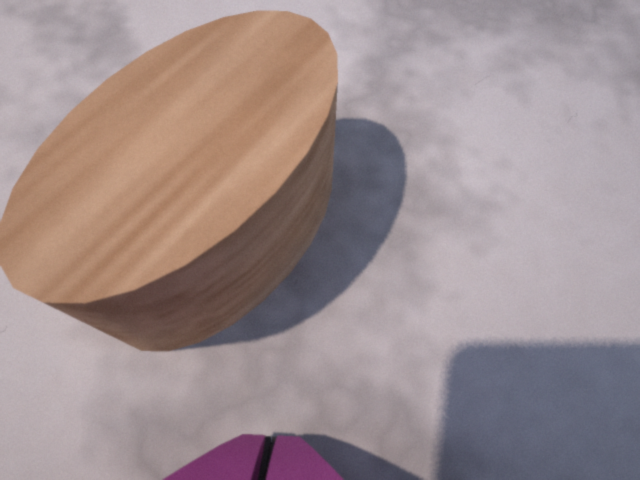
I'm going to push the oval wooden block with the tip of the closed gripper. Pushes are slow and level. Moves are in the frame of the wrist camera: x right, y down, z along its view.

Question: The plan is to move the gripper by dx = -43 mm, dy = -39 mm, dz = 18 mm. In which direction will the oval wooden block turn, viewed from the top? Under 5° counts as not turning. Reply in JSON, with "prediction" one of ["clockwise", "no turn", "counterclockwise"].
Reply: {"prediction": "clockwise"}

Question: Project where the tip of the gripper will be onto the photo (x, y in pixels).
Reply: (115, 268)
